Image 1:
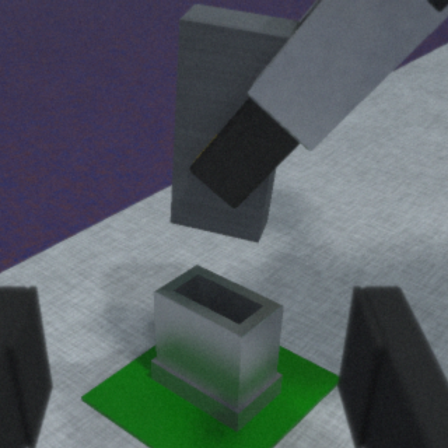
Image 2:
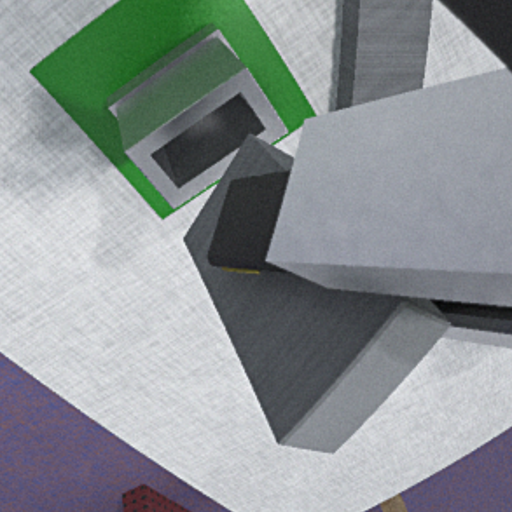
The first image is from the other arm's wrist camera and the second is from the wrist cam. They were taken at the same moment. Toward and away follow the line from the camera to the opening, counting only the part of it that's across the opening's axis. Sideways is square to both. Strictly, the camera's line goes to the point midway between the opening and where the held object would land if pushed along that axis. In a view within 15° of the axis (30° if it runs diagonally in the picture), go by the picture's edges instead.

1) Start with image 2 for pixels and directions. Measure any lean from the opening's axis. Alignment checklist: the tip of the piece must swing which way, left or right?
right
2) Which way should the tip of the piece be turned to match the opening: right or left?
Right
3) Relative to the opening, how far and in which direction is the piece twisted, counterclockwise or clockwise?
It's twisted 24° counterclockwise.
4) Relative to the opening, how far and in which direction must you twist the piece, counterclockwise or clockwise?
Twist it 24° clockwise.
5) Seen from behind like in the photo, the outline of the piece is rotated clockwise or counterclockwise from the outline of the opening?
counterclockwise
